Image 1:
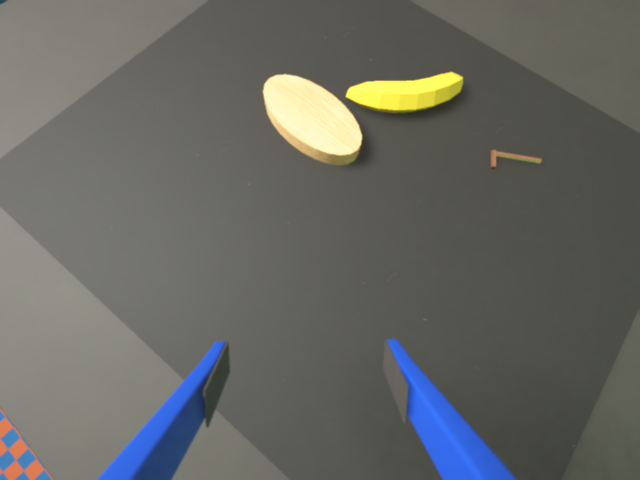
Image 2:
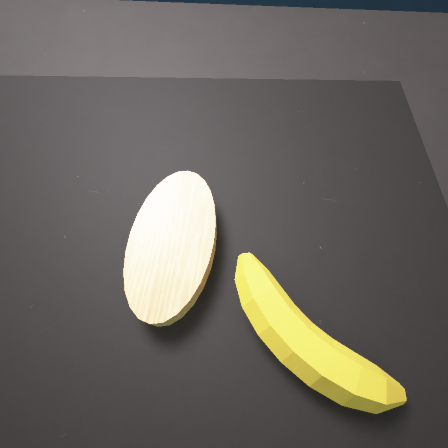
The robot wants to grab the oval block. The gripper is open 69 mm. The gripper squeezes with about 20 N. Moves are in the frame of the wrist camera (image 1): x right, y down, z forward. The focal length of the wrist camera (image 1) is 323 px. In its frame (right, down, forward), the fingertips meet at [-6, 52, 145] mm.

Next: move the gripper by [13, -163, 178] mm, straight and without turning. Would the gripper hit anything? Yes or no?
Yes

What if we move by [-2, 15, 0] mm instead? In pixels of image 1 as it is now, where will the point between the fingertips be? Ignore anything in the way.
[302, 389]

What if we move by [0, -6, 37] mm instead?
[309, 320]

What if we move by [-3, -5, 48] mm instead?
[305, 319]

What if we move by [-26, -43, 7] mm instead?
[251, 258]
